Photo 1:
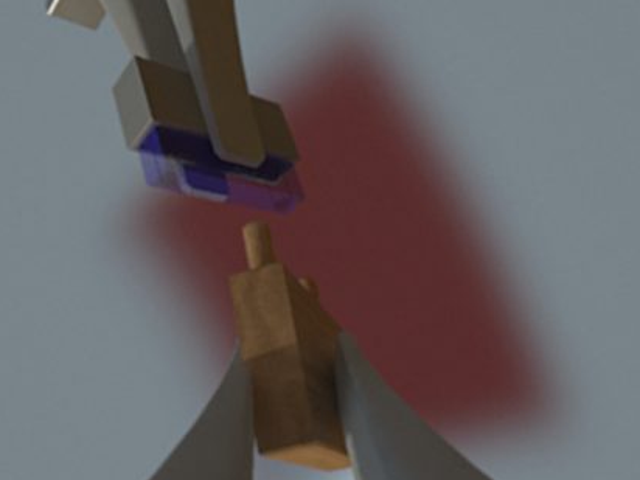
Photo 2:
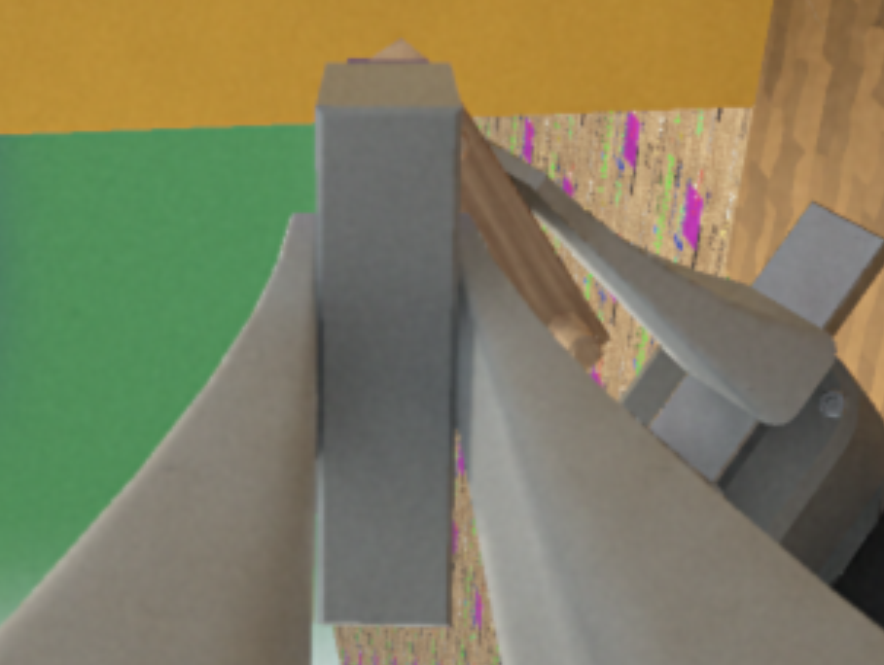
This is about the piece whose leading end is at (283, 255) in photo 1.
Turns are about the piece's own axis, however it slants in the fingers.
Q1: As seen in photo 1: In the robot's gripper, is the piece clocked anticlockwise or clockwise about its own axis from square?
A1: Anticlockwise
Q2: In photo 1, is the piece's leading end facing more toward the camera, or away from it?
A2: Away
